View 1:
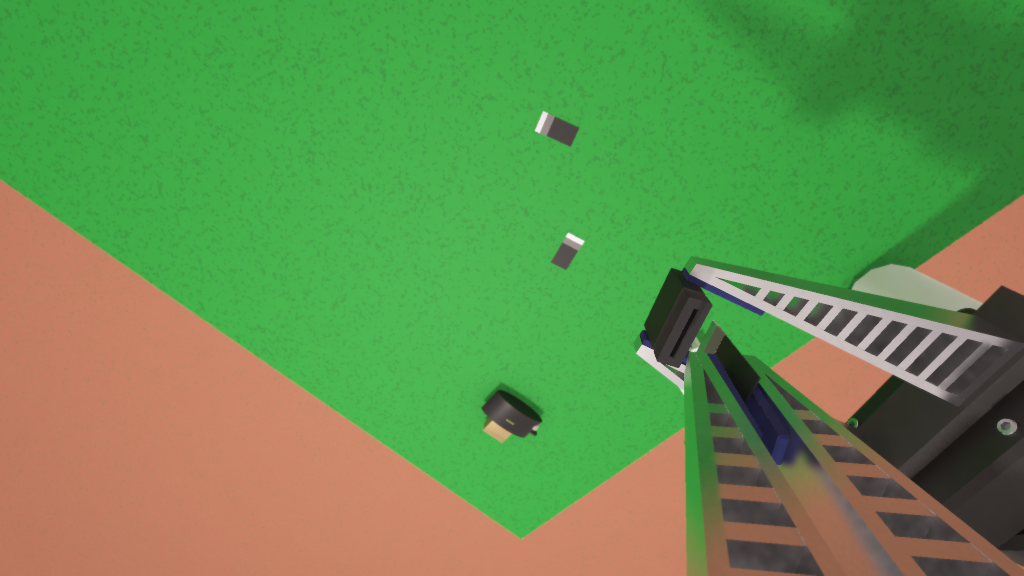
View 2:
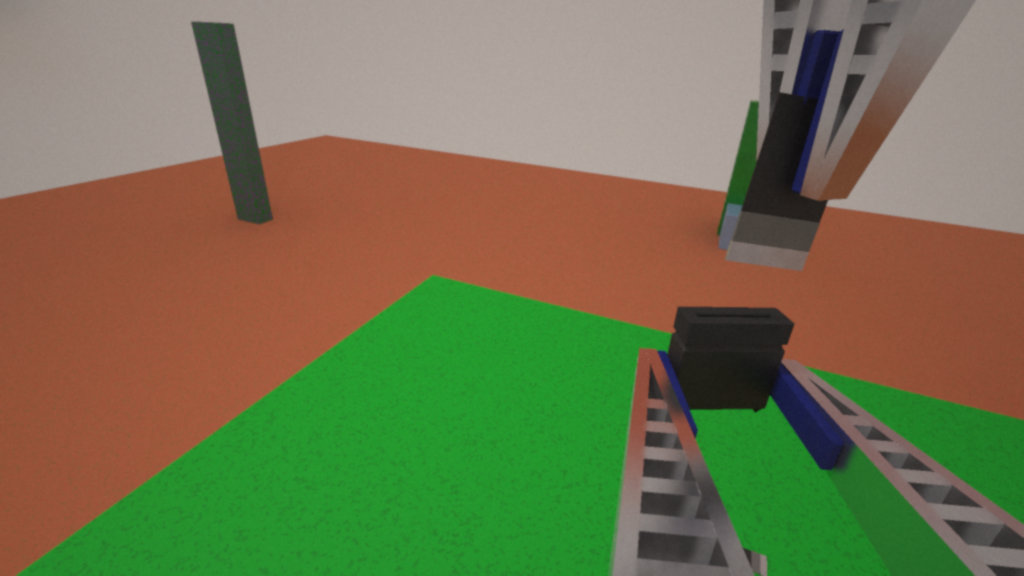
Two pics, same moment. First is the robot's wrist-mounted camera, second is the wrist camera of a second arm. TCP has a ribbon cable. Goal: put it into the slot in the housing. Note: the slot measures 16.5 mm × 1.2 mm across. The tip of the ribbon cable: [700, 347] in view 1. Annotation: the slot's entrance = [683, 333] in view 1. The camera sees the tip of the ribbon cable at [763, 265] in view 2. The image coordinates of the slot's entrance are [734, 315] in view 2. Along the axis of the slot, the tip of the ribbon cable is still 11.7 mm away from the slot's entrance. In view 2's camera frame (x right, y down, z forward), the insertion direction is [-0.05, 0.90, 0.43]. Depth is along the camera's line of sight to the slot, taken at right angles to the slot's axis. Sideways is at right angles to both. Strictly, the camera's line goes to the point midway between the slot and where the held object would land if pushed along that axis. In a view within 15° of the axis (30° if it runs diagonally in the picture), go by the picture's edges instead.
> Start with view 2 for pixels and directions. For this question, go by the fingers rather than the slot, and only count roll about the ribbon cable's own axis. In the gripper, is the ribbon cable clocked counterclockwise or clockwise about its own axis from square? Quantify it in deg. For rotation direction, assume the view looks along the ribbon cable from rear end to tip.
Clockwise, 17 deg
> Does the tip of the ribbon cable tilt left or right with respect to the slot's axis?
Left
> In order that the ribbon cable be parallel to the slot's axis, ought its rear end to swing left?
Yes
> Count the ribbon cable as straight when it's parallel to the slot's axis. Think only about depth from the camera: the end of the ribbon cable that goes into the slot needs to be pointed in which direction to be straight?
Away from the camera
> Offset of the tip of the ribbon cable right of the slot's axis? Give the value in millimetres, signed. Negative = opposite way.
2.5
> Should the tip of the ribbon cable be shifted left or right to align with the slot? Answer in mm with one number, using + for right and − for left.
-2.5
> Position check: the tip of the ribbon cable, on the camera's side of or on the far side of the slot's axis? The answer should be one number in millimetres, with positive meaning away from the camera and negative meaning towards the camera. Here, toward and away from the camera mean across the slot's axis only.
1.5
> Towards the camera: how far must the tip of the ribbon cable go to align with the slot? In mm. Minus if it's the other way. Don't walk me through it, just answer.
1.5
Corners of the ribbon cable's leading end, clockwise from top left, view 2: [724, 259], [799, 269], [801, 270], [726, 260]
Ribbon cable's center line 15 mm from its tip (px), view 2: [789, 191]
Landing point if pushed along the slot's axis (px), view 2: [748, 315]
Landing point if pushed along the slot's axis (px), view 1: [688, 325]
